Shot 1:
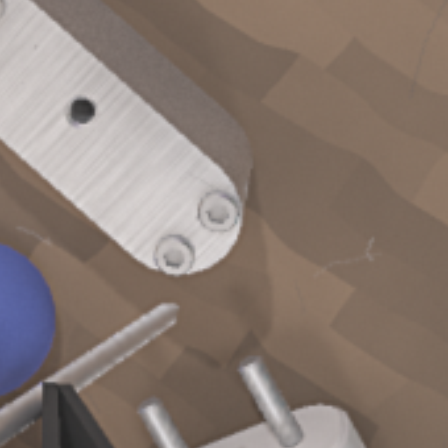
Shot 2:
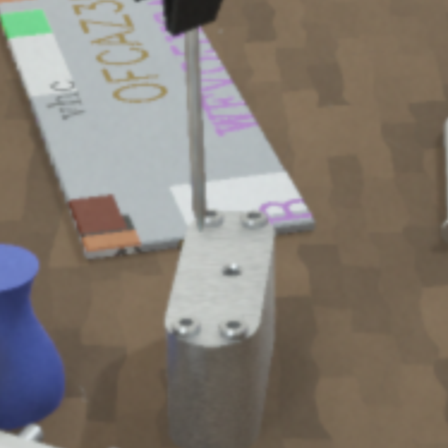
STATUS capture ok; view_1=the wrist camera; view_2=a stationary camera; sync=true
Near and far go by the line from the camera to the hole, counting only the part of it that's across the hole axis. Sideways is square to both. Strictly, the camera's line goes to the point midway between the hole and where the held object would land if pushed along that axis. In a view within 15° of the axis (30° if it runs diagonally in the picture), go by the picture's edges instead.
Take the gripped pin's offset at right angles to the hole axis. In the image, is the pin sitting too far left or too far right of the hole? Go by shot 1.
Right
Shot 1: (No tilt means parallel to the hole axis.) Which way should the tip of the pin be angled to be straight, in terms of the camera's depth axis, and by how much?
Toward the camera, 2.3°
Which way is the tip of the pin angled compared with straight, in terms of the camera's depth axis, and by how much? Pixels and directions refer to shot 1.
Away from the camera, 2.3°
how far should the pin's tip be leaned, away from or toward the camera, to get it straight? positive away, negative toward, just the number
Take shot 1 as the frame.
-2.3°
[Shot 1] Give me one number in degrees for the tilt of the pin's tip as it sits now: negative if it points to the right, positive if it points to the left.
-16.8°
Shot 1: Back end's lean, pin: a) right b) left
b
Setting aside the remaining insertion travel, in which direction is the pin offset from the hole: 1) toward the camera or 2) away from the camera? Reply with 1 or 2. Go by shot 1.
2
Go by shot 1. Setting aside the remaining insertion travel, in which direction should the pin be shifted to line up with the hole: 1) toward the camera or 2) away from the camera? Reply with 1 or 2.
1
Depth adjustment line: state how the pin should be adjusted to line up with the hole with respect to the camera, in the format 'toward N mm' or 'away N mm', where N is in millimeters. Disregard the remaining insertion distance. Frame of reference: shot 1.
toward 11.9 mm
